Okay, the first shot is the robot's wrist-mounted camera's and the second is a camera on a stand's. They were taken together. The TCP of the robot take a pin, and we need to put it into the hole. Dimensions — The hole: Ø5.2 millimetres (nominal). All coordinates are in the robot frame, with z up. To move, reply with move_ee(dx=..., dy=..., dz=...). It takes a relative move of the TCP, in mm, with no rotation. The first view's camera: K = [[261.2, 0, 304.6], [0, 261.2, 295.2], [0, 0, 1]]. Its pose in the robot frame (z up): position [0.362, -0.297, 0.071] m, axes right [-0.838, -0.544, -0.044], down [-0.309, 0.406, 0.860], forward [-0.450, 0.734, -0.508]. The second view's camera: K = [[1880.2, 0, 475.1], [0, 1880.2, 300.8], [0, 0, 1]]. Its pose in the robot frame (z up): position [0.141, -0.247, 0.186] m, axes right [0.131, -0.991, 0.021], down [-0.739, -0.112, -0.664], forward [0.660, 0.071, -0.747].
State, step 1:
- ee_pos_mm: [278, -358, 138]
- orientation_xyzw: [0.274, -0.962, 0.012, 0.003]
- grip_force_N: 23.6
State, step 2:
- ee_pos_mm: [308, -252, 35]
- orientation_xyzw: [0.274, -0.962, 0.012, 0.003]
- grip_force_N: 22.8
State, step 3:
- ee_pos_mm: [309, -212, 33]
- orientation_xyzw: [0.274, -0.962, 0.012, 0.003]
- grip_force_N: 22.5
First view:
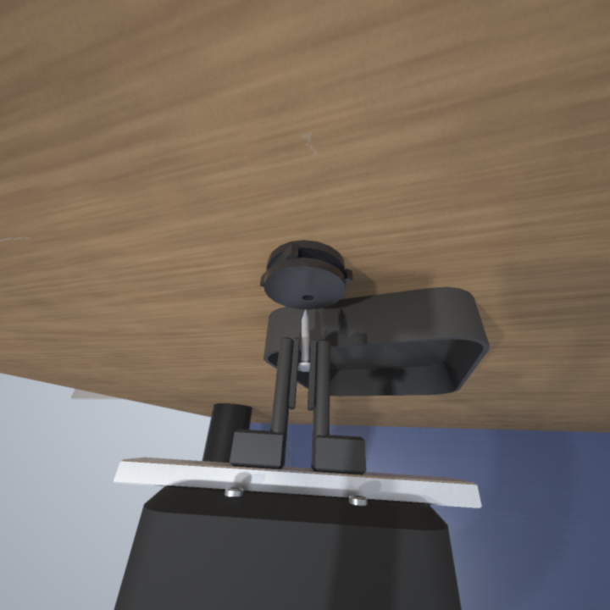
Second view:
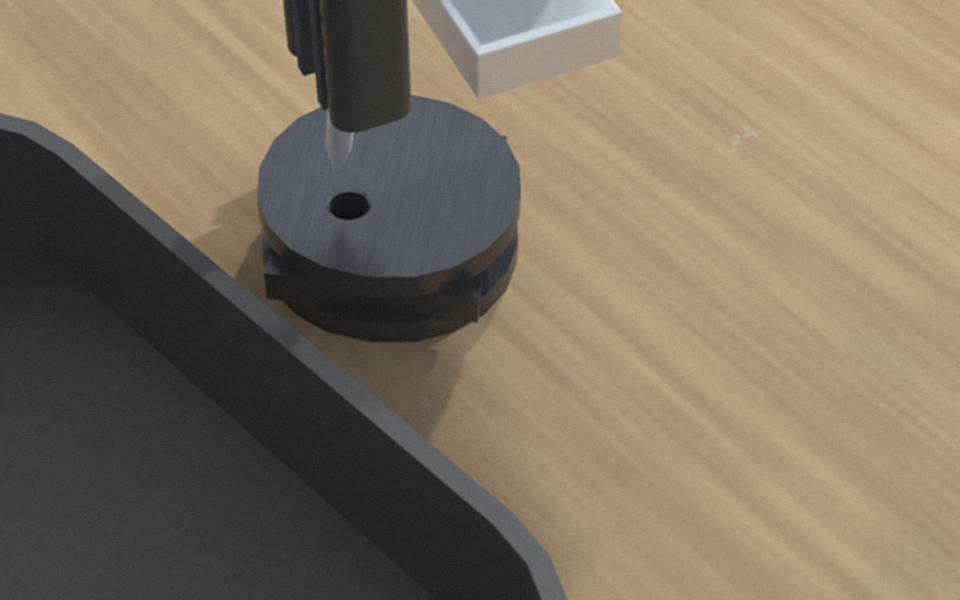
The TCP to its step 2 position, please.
move_ee(dx=-1, dy=-40, dz=2)
